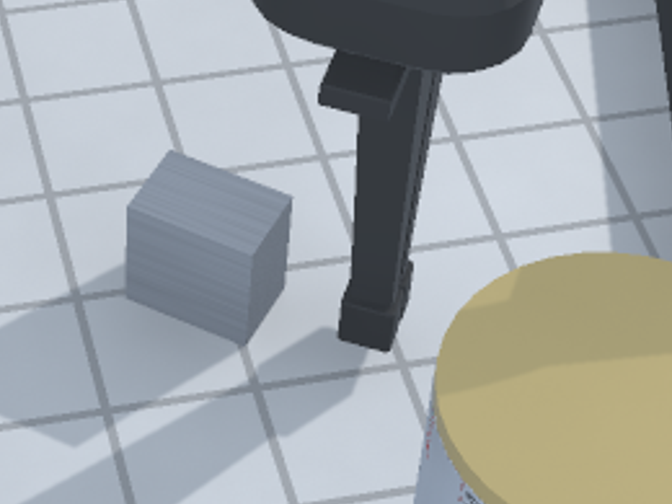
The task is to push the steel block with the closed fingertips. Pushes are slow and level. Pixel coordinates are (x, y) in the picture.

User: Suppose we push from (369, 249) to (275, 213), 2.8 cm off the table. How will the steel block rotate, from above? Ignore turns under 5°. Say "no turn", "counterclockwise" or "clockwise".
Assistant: counterclockwise
